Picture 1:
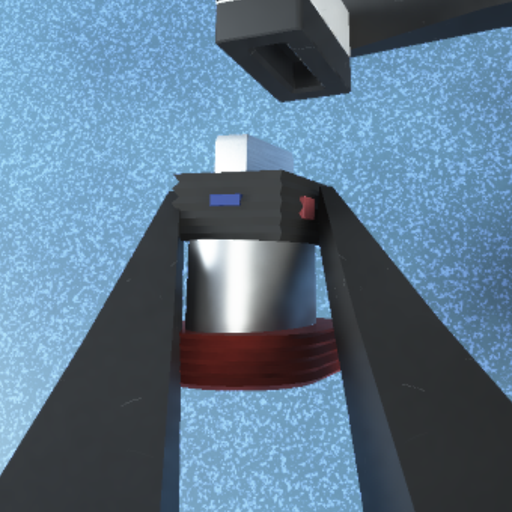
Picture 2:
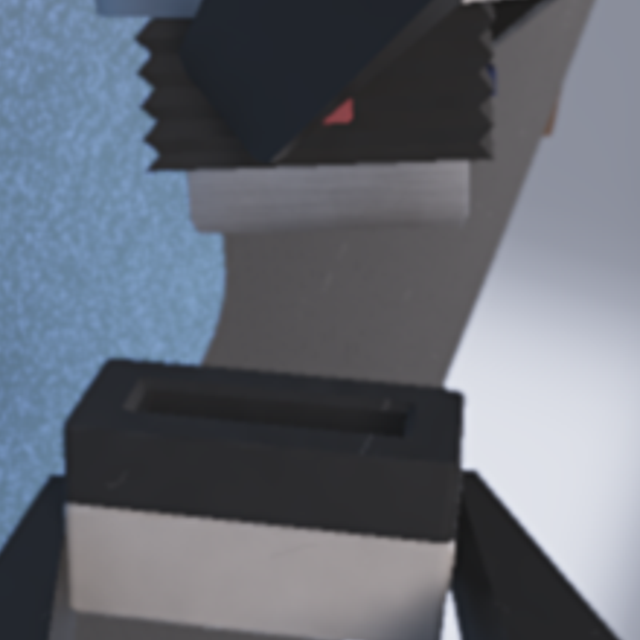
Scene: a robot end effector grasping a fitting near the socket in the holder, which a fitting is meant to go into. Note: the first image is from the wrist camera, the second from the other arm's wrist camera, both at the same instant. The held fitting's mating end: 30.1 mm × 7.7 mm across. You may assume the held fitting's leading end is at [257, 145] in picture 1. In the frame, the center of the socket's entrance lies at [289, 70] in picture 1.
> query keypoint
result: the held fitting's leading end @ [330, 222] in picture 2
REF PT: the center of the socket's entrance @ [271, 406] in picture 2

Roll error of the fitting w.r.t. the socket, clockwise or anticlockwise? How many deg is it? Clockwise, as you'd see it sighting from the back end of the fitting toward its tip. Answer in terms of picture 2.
1° anticlockwise

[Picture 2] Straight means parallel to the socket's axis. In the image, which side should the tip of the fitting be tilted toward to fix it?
Left

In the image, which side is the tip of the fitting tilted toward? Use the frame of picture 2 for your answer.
Right

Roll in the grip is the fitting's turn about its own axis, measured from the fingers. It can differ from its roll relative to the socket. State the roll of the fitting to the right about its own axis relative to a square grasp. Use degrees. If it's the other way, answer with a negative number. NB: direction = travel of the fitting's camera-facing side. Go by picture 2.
25

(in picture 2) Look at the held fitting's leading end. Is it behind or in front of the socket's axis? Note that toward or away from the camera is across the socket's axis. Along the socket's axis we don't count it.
behind

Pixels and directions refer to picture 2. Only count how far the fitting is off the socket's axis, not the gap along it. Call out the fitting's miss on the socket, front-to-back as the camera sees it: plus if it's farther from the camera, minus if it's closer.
+6.1 mm

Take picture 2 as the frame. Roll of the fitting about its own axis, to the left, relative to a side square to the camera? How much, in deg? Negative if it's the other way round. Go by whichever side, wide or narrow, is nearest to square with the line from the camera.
6

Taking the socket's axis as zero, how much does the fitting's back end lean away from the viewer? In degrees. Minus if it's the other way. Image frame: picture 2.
4

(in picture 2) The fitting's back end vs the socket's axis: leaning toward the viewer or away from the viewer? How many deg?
4° away
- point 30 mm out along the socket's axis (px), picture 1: [291, 188]
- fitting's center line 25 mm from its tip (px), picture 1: [255, 250]
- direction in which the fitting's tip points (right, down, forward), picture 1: [0.01, -0.99, 0.11]
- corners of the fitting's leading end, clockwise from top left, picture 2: [208, 219], [462, 211], [461, 226], [197, 234]
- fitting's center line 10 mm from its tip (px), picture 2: [327, 131]
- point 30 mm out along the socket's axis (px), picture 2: [283, 141]
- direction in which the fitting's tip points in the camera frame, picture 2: [0.06, 0.93, 0.37]
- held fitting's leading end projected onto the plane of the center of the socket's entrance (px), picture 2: [320, 387]
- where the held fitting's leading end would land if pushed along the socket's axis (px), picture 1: [256, 67]

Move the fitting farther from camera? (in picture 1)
Yes

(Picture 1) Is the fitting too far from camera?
No
